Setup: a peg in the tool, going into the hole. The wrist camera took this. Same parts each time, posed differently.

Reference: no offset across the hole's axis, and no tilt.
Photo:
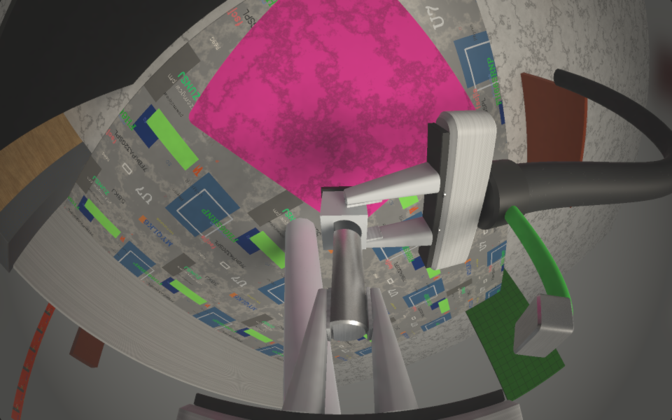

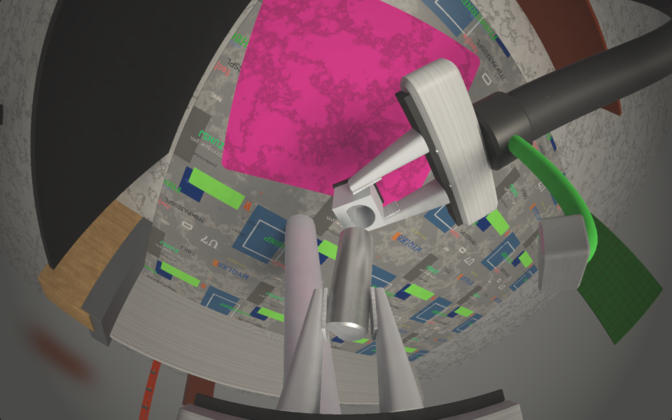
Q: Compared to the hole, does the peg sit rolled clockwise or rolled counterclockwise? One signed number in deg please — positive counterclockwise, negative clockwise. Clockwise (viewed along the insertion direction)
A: 3.8

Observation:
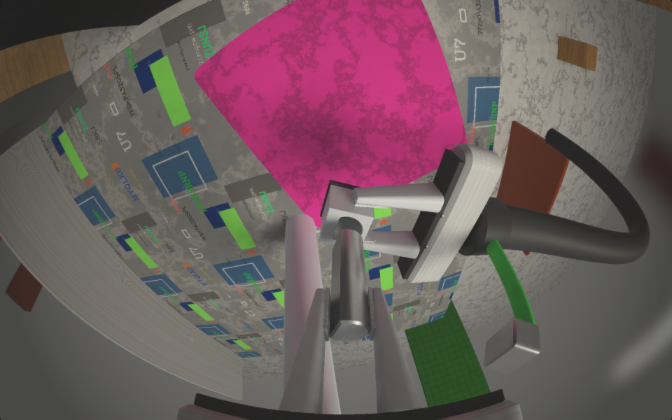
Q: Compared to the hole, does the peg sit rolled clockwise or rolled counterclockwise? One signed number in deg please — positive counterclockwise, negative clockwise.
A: -2.3

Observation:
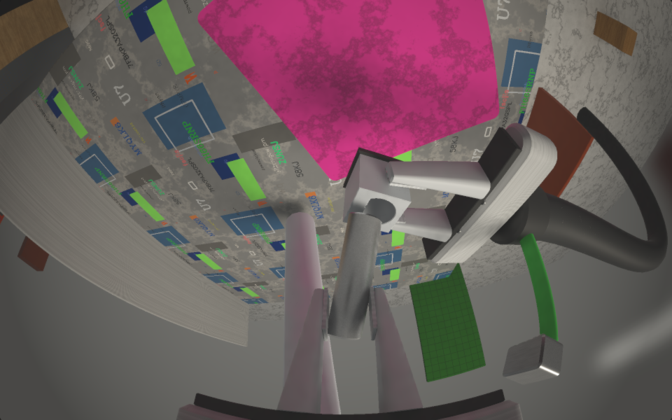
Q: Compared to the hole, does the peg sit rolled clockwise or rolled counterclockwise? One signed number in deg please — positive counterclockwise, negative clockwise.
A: 21.6

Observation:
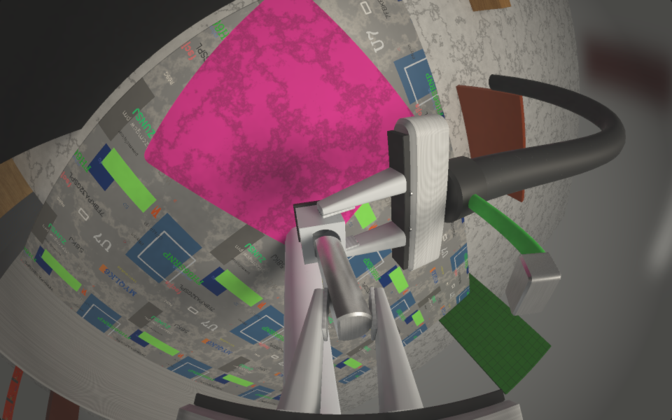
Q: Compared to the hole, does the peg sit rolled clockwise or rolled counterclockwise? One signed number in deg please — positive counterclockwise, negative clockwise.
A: 0.0

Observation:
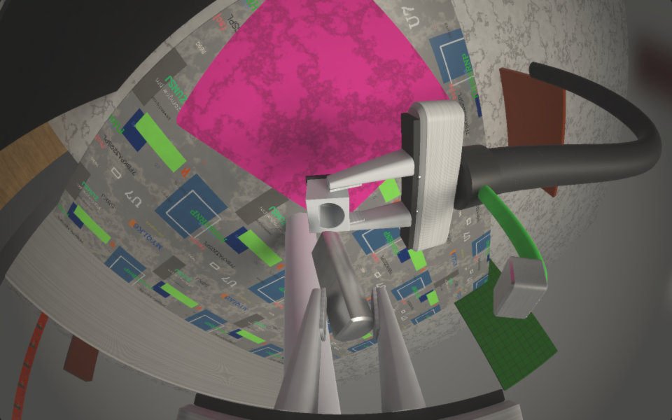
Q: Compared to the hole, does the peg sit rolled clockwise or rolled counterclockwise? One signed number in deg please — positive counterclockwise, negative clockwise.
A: -27.4

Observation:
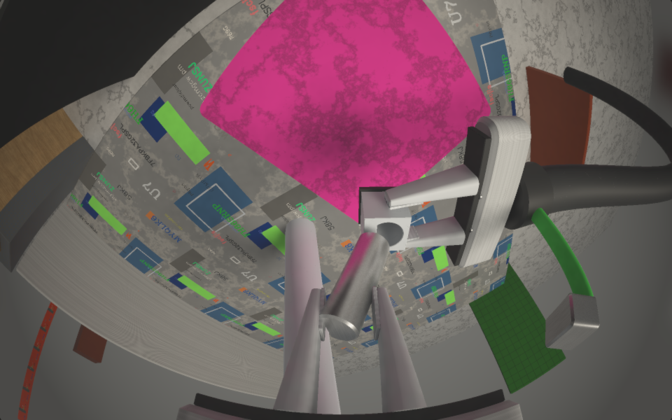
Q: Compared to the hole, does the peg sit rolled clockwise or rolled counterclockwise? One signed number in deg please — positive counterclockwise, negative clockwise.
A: 16.0

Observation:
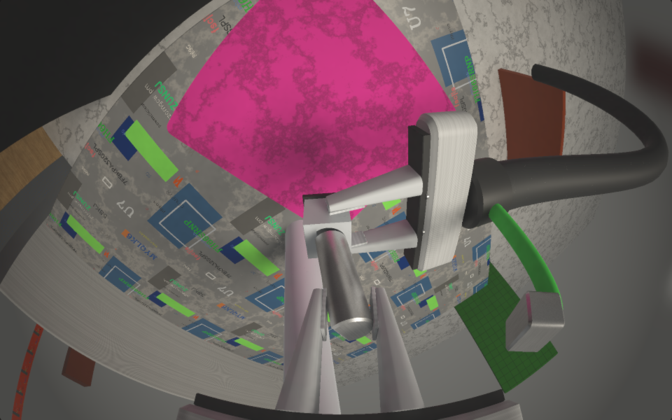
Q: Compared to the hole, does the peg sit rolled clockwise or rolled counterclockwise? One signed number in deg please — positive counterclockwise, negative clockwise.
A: 24.0
